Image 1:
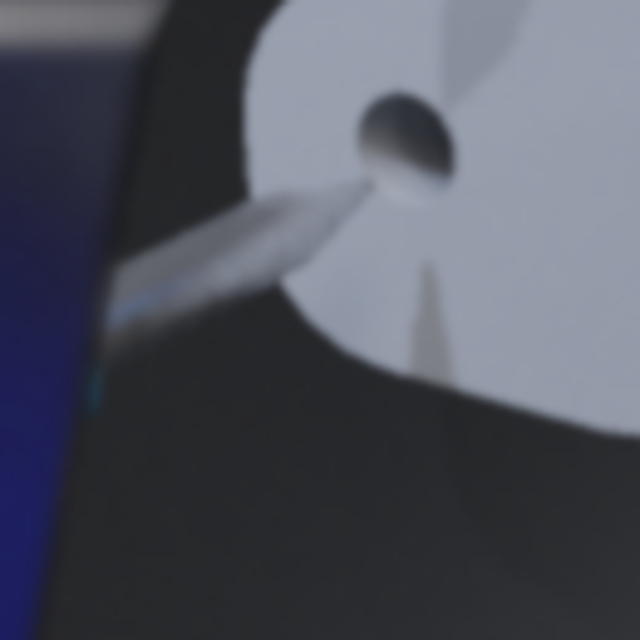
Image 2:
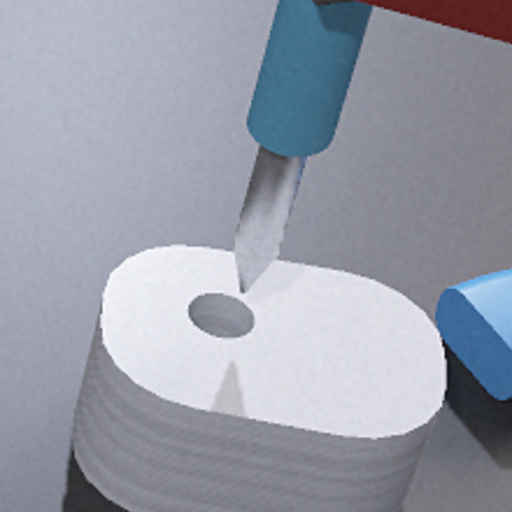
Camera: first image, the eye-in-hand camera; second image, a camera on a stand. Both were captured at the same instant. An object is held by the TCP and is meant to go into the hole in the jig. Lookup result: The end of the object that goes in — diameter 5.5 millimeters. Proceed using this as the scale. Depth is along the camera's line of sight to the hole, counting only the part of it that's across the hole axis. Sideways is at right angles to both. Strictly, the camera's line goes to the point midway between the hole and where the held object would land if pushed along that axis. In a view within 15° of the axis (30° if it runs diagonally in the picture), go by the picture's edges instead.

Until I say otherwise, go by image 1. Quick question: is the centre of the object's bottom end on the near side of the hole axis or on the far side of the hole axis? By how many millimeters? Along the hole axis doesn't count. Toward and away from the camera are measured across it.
1 mm to the near side

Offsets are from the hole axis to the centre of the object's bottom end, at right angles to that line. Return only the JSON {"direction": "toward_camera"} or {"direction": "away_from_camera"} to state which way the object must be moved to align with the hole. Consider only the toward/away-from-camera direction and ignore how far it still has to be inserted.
{"direction": "away_from_camera"}

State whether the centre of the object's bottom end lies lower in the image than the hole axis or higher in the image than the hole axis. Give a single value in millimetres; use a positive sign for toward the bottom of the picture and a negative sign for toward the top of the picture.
1

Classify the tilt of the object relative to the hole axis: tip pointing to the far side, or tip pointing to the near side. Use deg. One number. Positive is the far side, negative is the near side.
-3

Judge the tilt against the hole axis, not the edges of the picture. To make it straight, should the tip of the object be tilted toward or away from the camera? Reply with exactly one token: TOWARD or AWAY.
AWAY

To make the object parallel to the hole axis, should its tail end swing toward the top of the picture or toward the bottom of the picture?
up
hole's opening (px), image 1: [405, 149]
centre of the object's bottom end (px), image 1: [371, 184]
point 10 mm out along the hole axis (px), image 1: [303, 190]
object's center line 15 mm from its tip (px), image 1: [208, 269]
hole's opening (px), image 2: [221, 315]
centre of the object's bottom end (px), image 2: [243, 291]
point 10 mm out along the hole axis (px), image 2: [238, 258]
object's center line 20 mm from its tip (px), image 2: [275, 180]
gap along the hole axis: 5 mm
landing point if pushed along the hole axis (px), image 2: [234, 321]
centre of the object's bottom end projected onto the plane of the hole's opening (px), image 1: [425, 162]
